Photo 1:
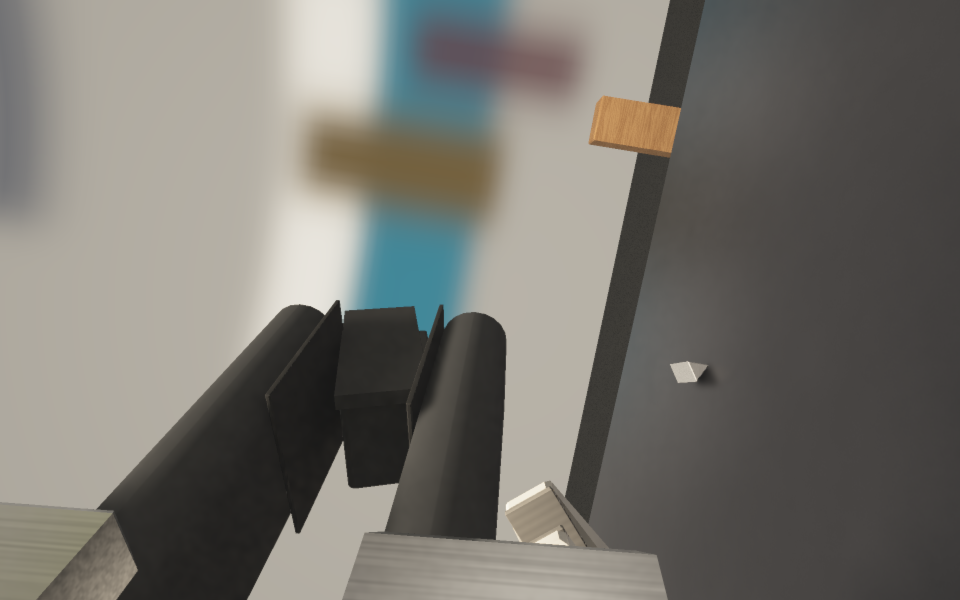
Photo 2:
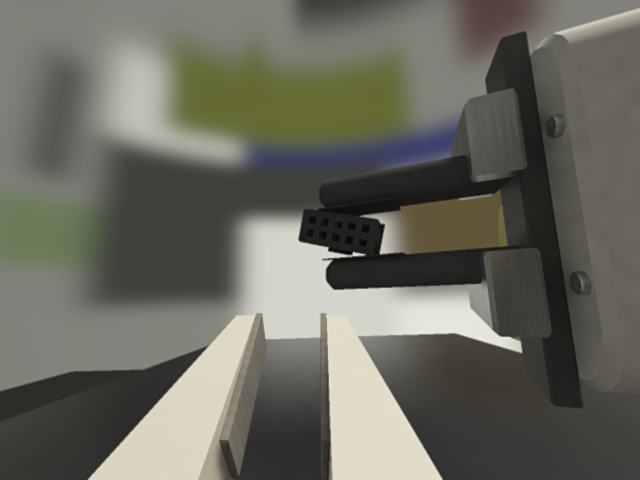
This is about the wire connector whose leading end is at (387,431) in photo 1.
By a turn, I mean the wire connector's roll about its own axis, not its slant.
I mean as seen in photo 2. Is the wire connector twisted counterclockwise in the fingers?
No
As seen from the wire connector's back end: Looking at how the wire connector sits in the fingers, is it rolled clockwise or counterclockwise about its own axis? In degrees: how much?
16 deg counterclockwise
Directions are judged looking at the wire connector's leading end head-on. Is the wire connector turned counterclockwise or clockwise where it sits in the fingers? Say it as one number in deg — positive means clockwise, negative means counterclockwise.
16
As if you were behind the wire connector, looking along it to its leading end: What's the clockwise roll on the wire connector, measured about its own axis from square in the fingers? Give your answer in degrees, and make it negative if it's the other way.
-16
